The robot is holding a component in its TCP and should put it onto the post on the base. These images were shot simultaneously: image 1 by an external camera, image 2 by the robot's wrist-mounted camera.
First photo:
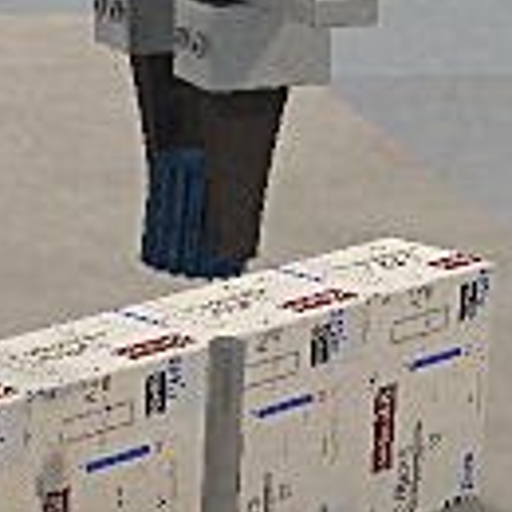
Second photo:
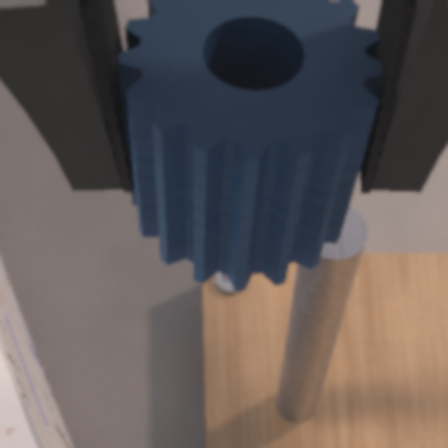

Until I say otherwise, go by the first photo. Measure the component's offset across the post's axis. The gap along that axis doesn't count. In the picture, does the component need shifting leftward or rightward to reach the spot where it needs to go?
It needs shifting rightward.
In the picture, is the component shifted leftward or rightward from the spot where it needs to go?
It's shifted leftward.
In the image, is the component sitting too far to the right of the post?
No
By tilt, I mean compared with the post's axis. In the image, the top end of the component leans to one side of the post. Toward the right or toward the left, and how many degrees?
Toward the right, 4°
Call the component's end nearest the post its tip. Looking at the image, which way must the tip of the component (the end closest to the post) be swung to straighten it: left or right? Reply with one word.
right
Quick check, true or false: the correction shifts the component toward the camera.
True
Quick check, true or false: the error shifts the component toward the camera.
False
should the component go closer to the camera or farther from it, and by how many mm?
closer to the camera, 8.4 mm
